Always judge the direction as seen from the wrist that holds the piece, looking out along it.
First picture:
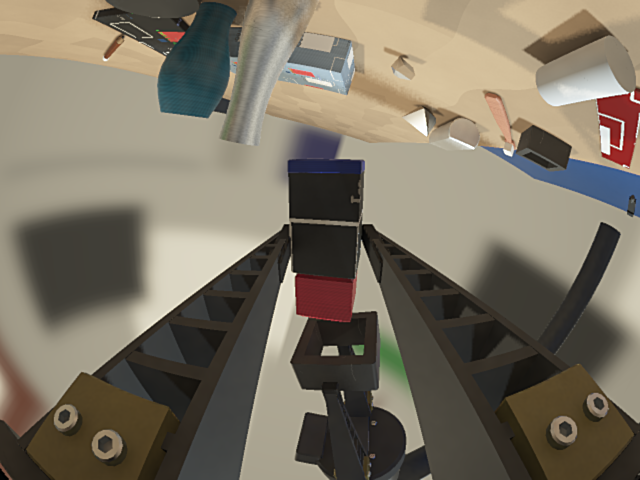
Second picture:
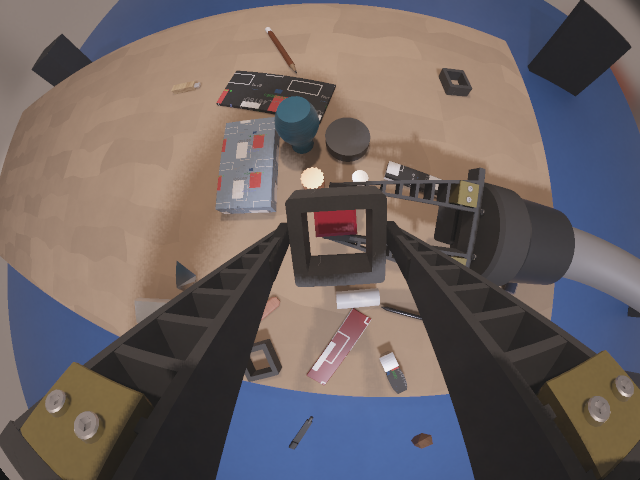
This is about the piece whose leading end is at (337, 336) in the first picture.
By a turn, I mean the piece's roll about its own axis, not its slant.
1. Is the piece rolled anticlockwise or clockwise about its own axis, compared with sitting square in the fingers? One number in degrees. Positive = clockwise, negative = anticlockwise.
-2
